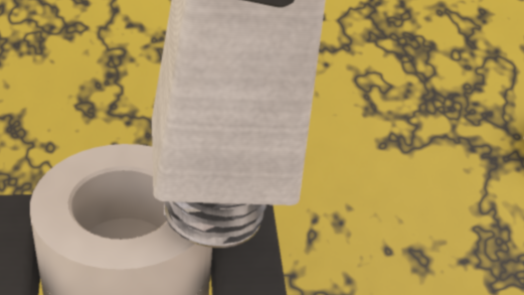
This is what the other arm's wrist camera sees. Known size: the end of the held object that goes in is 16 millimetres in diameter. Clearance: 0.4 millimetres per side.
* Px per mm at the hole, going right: 6.1

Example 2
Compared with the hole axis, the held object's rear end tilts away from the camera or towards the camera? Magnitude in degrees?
Towards, 1°
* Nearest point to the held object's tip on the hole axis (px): (122, 198)
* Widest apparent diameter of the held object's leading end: 92 px
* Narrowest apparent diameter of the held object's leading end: 63 px

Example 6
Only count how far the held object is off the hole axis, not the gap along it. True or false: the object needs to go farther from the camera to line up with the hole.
True

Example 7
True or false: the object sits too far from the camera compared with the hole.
False
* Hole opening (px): (122, 200)
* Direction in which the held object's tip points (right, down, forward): [-0.03, 0.74, 0.67]
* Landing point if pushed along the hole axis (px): (212, 217)
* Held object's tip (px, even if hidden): (212, 214)
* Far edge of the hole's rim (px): (124, 168)

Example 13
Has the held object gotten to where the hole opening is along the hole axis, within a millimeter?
Yes
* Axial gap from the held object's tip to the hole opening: 0.6 mm
